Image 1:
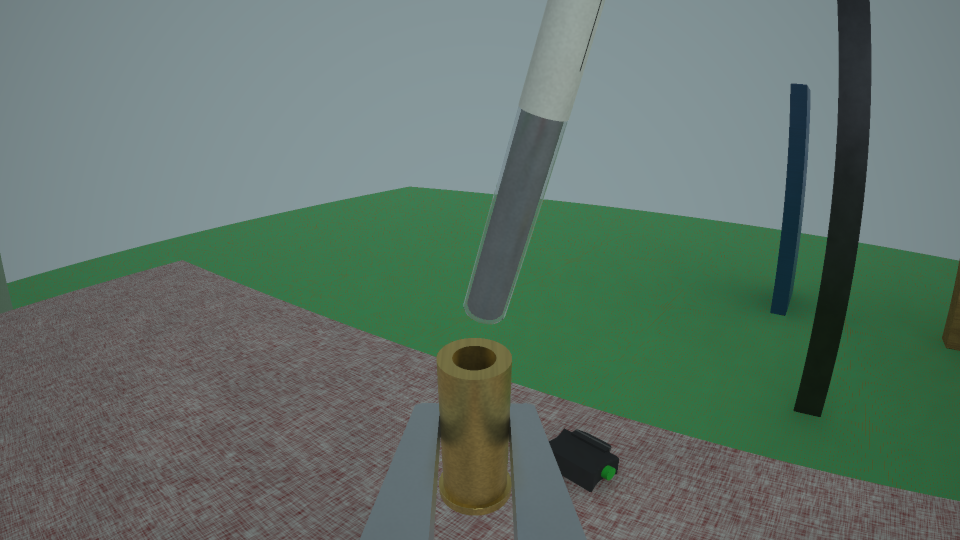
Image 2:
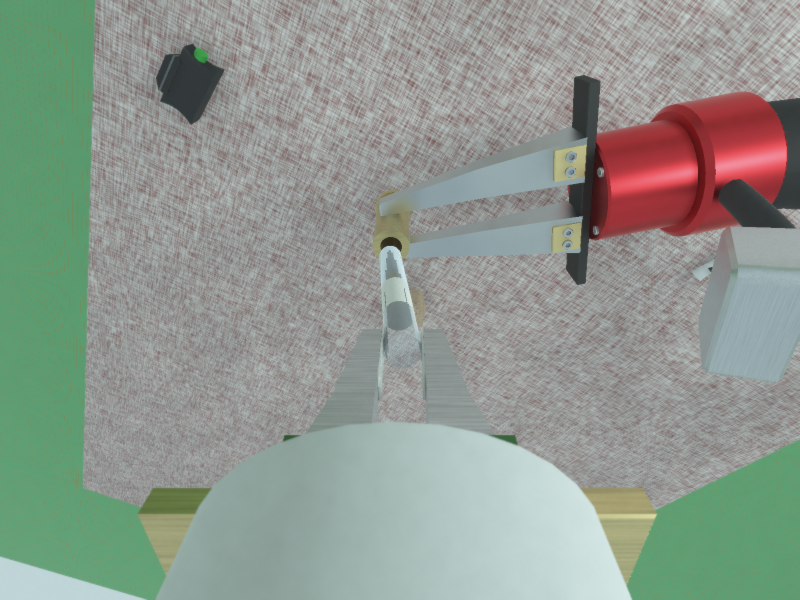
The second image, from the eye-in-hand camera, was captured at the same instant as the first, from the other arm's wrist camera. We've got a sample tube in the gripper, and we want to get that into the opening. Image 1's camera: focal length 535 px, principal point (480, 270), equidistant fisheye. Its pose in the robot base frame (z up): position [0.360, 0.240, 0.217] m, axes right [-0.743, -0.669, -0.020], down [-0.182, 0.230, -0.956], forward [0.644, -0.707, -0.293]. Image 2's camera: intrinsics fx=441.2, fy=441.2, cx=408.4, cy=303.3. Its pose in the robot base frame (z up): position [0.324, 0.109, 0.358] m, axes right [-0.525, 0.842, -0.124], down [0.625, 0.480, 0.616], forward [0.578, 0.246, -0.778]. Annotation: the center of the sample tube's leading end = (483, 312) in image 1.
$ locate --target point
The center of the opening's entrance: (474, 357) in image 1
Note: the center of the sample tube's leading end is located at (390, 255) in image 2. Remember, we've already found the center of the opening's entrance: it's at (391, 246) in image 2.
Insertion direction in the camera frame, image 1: [0.00, 0.91, 0.41]
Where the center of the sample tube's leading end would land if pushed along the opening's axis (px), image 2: (391, 242)
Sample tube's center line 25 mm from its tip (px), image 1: (509, 227)

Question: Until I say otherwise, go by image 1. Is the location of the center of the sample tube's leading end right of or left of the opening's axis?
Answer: Right

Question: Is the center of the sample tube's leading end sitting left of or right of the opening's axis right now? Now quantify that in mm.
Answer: 2 mm right
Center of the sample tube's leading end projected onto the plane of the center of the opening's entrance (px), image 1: (483, 358)
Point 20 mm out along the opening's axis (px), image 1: (473, 291)
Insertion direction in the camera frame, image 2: [0.00, -0.59, 0.81]

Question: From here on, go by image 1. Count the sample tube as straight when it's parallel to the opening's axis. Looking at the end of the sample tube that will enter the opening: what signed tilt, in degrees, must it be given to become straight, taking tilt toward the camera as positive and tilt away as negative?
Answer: 7.1°
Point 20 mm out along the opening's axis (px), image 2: (389, 265)

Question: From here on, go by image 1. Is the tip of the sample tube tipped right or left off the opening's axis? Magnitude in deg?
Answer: 13.6° left

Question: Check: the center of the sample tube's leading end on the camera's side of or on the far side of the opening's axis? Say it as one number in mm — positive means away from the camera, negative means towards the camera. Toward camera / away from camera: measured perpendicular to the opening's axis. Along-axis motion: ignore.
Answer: 0
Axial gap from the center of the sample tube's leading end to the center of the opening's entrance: 14 mm

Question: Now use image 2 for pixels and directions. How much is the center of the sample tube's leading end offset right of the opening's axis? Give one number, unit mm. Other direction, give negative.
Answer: 0
